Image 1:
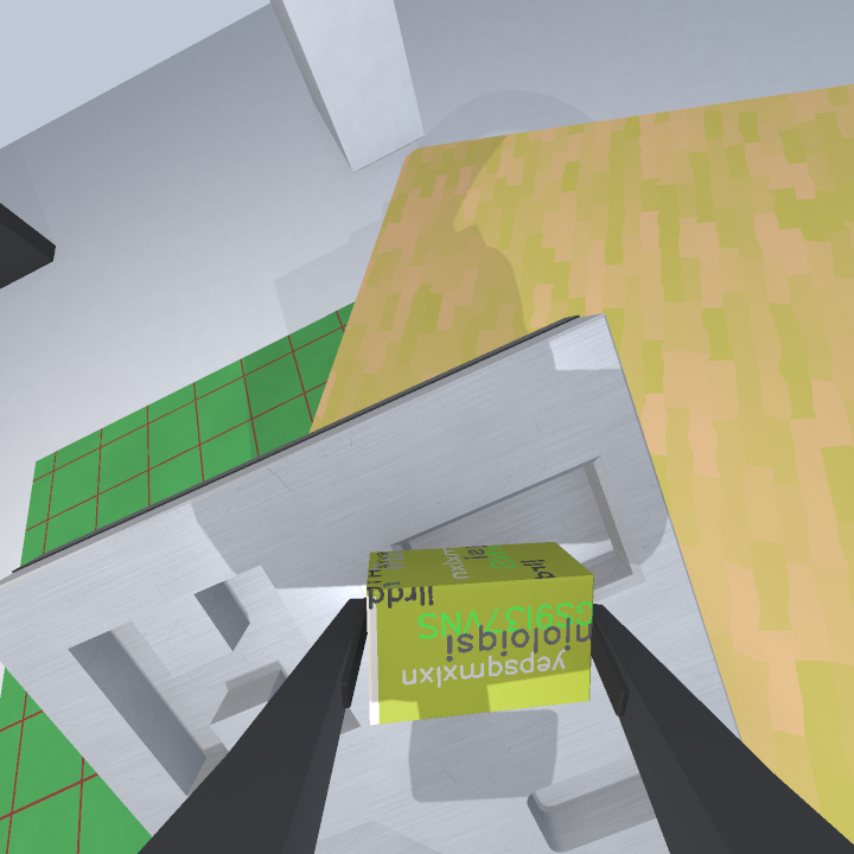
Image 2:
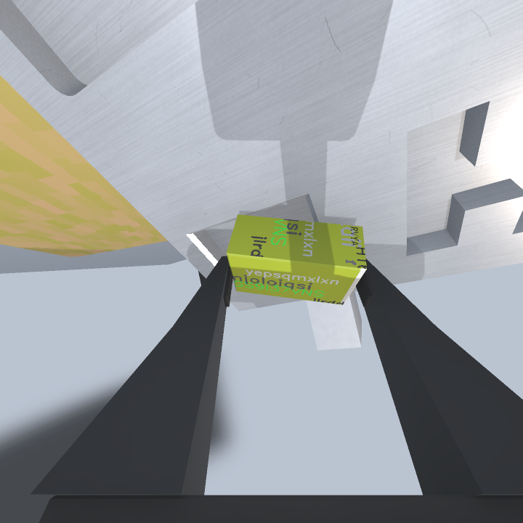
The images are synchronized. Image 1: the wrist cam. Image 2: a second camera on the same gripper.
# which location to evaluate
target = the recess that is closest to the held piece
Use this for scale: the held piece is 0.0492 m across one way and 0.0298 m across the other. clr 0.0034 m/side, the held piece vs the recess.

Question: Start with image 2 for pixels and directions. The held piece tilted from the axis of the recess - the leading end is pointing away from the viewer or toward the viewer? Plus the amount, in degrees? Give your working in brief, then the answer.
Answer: If it were straight, the held piece would be seen about 44° from end-on
It's seen about 51° from end-on
Its back end leans 51 - 44 = 7° away from the viewer, so its leading end points toward the viewer
Answer: Toward, 7 degrees
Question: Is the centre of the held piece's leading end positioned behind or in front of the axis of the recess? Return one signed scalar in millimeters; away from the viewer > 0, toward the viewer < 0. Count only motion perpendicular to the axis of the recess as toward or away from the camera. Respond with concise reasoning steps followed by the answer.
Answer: Image 2: leading end at (295, 242), recess at (260, 247)
Image 1: leading end at (464, 599), recess at (521, 563)
Let g be the gap along the axis, d the offset away from image 2's camera, and s the offset to the right in image 2
s ≈ 16.0 mm
In image 2 it looks -3.8 mm out along the axis: 0.71 g + 0.7 d - 0.07 s = -3.8
In image 1 it looks 2.2 mm out along the axis: 0.57 g - 0.74 d - 0.36 s = 2.2
Solving: g = 3.9 mm, d = -7.8 mm
Answer: -7.8
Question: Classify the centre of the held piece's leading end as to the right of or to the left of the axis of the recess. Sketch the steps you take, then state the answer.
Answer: Leading end at (295, 242), recess at (260, 247)
Gap along the axis ≈ 3.9 mm
Pushed straight in, it lands at (295, 236)
Its miss has a component of 33.7 px to the right
Scale that way ≈ 2.11 px/mm
Offset = 33.7 / 2.11 = 16.0 mm
Answer: Right
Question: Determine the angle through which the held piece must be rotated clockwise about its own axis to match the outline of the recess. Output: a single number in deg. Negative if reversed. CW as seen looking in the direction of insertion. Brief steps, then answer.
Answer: Across its leading end, its midline runs from (242, 237) to (349, 248)
Matched to the recess, that would run from (248, 250) to (351, 233)
So it's rolled about 24° clockwise
Answer: -24
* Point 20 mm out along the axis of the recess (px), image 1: (545, 613)
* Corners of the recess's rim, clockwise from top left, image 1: (400, 548), (596, 464), (637, 578), (454, 652)
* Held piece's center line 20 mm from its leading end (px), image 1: (483, 648)
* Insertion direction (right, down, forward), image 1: [-0.04, -0.22, 0.97]
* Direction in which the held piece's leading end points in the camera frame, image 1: [-0.12, -0.10, 0.99]
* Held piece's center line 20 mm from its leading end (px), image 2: (291, 281)
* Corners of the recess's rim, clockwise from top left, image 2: (191, 236), (305, 199), (326, 257), (230, 279)
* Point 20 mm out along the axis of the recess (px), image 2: (257, 280)
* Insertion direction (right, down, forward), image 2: [0.07, -0.76, 0.64]
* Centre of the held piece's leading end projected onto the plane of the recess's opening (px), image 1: (463, 590)
